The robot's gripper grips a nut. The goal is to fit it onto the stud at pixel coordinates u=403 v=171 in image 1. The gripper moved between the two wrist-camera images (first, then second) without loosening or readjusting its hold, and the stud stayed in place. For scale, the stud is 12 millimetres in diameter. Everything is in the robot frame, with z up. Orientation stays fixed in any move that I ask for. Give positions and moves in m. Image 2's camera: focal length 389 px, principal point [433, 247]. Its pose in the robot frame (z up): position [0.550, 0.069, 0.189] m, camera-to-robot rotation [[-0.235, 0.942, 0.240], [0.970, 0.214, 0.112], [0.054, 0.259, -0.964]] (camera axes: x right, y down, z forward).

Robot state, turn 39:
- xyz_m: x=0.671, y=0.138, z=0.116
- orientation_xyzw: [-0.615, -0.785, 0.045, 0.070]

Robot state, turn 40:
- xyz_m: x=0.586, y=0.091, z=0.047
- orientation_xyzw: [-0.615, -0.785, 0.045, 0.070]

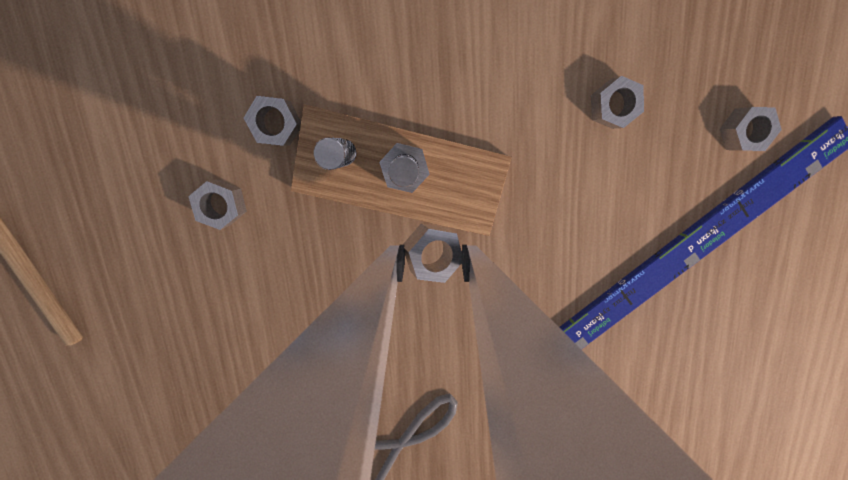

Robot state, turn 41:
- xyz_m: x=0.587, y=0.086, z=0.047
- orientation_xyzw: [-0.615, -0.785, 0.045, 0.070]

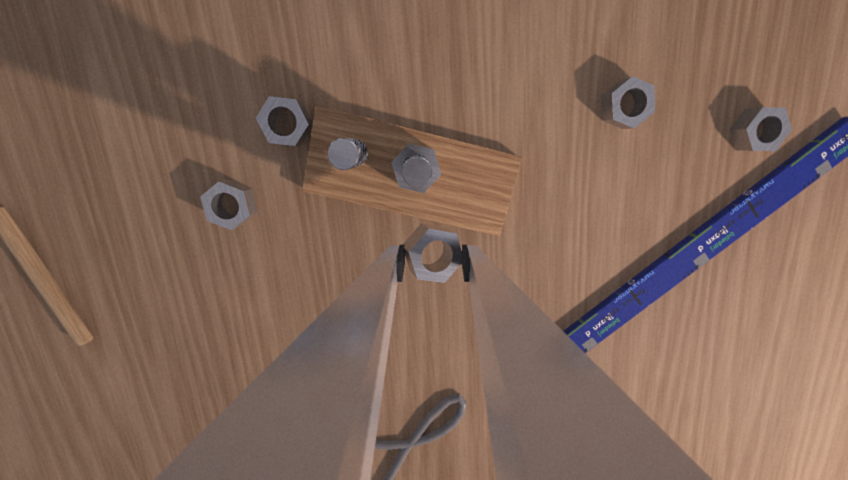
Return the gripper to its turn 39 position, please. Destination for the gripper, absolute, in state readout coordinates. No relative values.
x=0.671, y=0.138, z=0.116
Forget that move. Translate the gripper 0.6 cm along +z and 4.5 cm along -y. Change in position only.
x=0.000, y=-0.045, z=0.006
